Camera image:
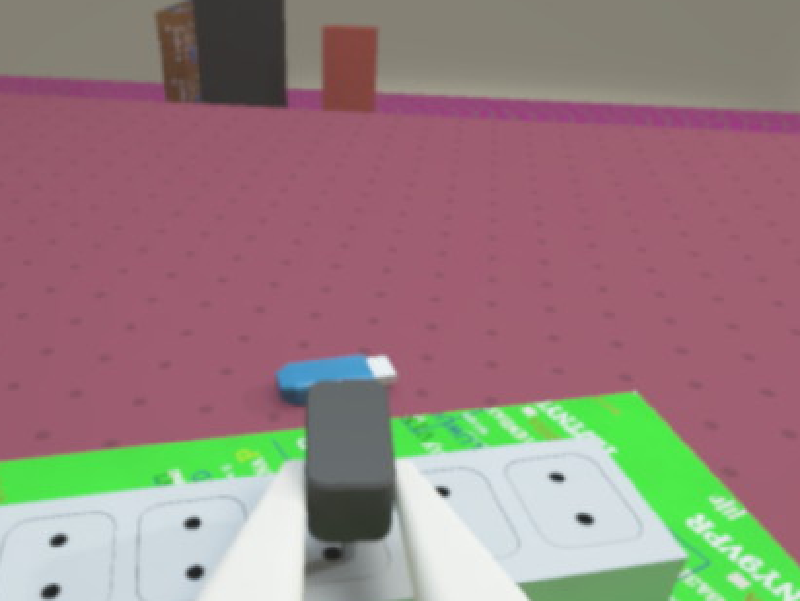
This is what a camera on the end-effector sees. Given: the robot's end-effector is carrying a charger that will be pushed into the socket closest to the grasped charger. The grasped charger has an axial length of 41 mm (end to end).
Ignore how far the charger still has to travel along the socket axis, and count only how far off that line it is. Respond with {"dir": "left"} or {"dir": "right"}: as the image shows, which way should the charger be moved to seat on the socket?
{"dir": "left"}

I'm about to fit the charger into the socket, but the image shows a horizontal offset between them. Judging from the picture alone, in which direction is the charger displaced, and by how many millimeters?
Right, 6 mm.

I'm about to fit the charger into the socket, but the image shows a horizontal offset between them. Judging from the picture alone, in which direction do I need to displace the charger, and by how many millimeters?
Left, 6 mm.

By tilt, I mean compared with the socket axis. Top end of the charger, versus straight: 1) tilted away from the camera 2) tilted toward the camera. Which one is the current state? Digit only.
2

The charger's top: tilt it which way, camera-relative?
Away from the camera.

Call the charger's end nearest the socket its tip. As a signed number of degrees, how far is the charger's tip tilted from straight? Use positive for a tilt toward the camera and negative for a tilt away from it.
-6°

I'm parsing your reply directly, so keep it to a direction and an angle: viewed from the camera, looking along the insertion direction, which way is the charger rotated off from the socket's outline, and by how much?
clockwise 10°

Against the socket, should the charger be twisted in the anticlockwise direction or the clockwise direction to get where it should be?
anticlockwise

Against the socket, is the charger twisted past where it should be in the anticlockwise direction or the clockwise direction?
clockwise
